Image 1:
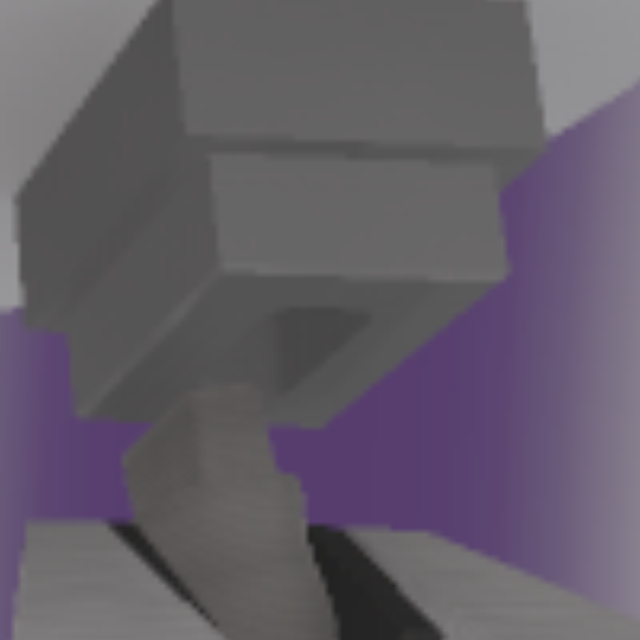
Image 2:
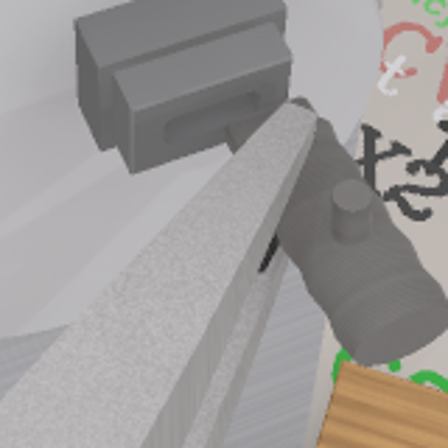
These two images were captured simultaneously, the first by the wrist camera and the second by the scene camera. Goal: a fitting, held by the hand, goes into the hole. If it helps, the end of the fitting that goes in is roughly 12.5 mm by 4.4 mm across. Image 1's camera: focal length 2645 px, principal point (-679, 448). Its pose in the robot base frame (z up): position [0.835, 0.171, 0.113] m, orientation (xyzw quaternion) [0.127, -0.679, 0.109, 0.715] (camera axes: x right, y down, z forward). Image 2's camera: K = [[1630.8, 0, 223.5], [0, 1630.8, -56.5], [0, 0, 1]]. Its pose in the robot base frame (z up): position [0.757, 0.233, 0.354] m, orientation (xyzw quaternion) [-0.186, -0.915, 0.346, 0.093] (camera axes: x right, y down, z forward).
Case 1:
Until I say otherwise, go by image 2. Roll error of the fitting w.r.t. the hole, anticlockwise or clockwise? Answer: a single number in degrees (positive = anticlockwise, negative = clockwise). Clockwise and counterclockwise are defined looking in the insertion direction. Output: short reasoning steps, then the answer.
Across its tip, its midline runs from (225, 133) to (304, 105)
Matched to the hole, that would run from (225, 132) to (304, 105)
So it's rolled about 1° anticlockwise
Answer: +1
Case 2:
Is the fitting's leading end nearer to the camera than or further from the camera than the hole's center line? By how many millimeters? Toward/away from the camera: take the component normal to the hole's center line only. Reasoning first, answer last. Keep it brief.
Image 2: tip at (265, 118), hole at (212, 117)
Image 1: tip at (185, 421), hole at (276, 355)
Let g be the gap along the axis, d the offset away from image 2's camera, and s the offset to the right in image 2
s ≈ 6.3 mm
In image 2 it looks 3.6 mm out along the axis: 0.85 g + 0.52 d - 0.01 s = 3.6
In image 1 it looks -5.4 mm across the axis (right is positive): -1.0 d - 0.09 s = -5.4
Solving: g = 1.4 mm, d = 4.8 mm
Answer: Further, 4.8 mm
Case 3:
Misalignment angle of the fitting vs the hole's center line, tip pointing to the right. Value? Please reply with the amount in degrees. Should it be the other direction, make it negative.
-3
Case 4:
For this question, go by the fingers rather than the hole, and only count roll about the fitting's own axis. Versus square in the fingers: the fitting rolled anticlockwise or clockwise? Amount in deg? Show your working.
Across its tip, its midline runs from (225, 133) to (304, 105)
Square in the fingers, that would run from (225, 133) to (304, 105)
So it's rolled about 0°
Answer: 0°
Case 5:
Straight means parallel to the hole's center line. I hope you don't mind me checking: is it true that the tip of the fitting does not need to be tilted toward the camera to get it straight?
No
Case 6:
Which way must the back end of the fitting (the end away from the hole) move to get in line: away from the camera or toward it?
Away from the camera
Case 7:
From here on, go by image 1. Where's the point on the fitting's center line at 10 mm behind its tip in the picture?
(225, 583)
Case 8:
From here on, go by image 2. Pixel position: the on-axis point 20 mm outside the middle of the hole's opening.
(274, 235)
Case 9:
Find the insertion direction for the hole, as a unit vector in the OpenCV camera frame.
[-0.40, -0.69, 0.60]
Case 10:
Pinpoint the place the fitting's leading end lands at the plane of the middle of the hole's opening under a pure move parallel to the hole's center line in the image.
(261, 111)
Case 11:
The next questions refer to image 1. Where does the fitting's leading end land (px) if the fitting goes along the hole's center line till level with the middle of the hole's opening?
(183, 400)
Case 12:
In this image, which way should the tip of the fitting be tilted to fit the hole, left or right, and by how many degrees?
Right, 7 degrees
